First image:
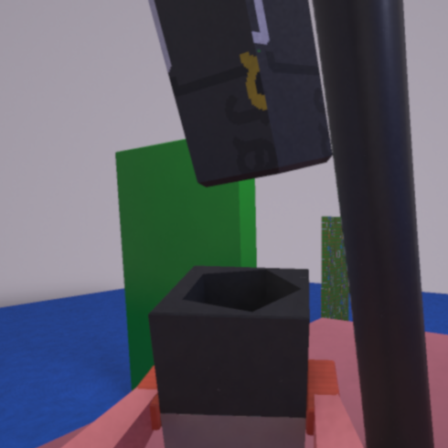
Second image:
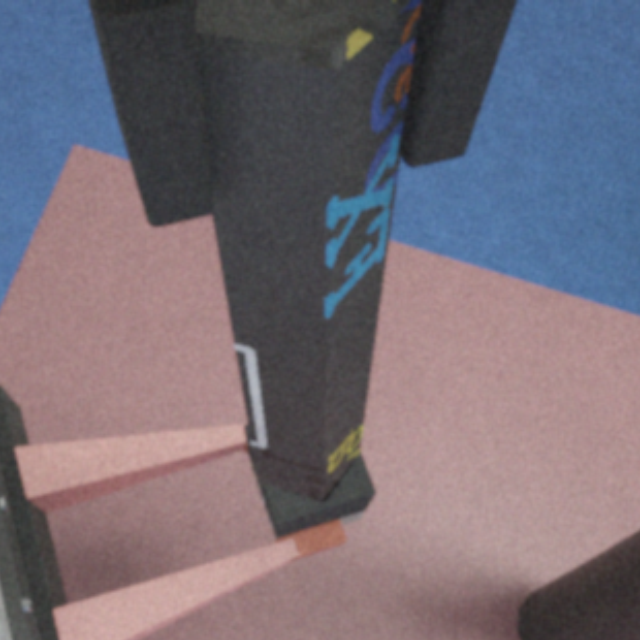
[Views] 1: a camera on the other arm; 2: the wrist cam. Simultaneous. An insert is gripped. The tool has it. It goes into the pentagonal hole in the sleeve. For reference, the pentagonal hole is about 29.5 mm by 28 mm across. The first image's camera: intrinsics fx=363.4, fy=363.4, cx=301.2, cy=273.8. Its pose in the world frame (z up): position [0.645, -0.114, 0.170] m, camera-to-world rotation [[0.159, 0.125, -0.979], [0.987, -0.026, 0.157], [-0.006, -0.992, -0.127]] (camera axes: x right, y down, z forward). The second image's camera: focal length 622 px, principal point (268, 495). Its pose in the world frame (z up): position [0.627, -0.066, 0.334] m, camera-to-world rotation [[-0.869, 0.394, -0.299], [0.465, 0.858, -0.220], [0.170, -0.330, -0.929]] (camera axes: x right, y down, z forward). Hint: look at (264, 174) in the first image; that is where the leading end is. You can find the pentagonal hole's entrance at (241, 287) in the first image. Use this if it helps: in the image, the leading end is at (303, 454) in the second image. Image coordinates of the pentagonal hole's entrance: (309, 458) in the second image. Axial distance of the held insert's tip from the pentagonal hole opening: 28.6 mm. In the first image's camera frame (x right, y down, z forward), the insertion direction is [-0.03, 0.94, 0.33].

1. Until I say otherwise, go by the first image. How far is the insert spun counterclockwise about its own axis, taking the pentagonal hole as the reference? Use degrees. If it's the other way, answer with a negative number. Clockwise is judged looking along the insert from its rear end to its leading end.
-1

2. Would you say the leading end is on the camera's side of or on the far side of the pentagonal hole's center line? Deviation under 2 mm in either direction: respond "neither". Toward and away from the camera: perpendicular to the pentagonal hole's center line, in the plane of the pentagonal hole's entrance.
Camera's side

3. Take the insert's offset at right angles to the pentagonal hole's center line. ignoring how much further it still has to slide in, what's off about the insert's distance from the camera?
it's too close

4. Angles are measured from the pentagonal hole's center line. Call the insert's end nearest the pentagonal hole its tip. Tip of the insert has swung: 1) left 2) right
2

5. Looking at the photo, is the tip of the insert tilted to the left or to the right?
To the right.

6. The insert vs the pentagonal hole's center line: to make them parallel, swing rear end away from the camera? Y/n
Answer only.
No

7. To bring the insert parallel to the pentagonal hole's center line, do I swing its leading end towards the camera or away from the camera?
Away

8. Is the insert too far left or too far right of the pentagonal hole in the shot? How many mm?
Right, 5.9 mm

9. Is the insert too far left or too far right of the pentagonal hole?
right
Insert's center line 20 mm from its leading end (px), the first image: (243, 74)
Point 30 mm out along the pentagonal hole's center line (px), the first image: (238, 166)
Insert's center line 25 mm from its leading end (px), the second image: (302, 402)
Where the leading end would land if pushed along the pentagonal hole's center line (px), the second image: (300, 482)
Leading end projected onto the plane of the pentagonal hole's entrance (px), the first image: (265, 295)

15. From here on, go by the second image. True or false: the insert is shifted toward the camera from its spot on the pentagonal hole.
True

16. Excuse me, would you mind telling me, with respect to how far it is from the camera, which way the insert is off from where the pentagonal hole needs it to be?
Too near the camera

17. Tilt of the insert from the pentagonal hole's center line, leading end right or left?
Right

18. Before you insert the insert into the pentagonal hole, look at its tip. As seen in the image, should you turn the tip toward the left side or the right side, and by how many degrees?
The left side, 4 degrees
